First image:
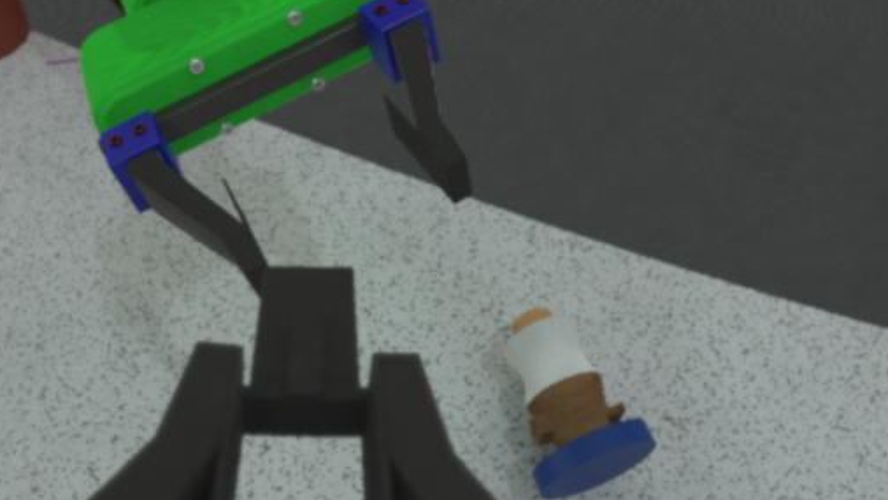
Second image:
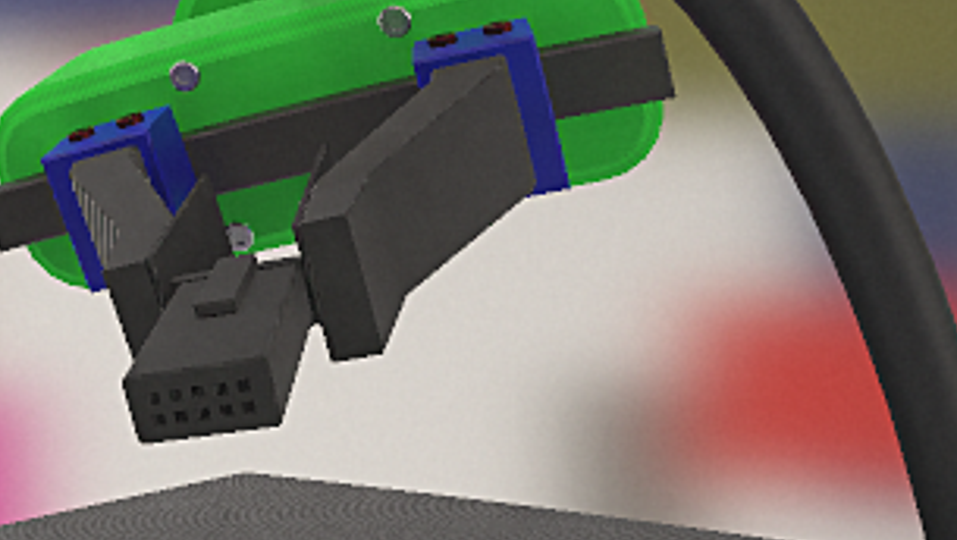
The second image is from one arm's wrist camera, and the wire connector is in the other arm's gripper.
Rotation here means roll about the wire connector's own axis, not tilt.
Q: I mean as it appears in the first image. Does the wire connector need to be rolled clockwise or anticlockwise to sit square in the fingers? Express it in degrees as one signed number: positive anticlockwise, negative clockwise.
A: -3.1

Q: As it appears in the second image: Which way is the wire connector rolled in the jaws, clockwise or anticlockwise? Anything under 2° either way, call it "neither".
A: Clockwise

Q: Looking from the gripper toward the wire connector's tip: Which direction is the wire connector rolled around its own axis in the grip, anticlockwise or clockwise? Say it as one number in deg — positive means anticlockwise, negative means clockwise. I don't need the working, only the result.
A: 3.1
